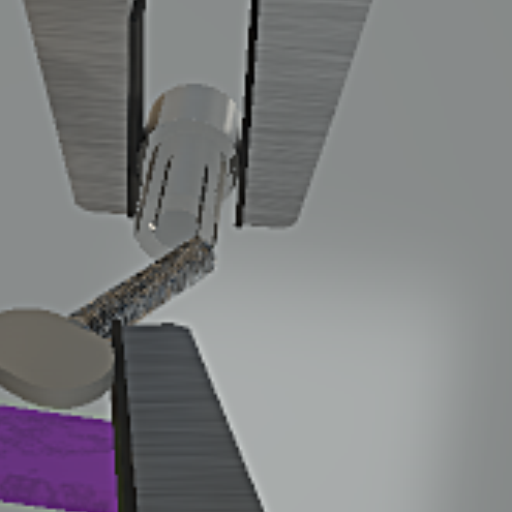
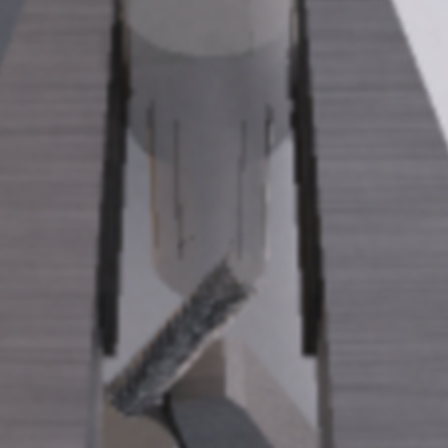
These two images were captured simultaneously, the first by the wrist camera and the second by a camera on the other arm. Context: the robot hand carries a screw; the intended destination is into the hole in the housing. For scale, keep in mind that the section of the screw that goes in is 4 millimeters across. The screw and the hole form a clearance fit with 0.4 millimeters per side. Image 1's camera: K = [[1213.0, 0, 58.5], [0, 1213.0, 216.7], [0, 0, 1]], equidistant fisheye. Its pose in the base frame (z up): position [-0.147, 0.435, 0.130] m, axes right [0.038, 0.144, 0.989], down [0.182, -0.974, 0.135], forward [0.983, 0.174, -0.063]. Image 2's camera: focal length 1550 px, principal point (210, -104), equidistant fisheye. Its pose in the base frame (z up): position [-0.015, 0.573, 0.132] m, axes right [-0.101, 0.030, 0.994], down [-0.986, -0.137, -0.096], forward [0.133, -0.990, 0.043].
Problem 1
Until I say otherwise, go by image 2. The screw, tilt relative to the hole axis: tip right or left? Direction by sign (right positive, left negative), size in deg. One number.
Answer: 31.9
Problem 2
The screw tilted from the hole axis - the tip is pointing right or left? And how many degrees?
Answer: right, 31.9°
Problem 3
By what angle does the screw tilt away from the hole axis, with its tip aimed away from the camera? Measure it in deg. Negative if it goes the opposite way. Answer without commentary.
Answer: 1.1
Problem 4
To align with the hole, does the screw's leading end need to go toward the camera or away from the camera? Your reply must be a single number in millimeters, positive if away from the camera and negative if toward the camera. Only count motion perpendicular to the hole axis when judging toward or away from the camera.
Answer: -1.3
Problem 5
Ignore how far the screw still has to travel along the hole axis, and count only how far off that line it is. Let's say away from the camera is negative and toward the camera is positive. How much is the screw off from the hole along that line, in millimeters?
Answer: -1.3 mm
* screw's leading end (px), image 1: (201, 255)
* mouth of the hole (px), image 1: (176, 230)
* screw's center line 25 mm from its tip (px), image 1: (29, 366)
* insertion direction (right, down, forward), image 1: [0.18, -0.49, 0.85]
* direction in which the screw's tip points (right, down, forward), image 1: [0.67, -0.36, 0.64]
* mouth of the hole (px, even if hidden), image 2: (209, 258)
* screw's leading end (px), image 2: (247, 268)
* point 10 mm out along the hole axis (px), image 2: (209, 345)
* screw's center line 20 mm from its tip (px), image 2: (118, 407)
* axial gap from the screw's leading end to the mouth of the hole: 2.4 mm
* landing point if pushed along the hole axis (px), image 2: (247, 246)
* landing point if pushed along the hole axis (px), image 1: (203, 243)
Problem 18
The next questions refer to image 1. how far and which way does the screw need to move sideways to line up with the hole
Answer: 3.0 mm left
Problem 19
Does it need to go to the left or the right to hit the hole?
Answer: left
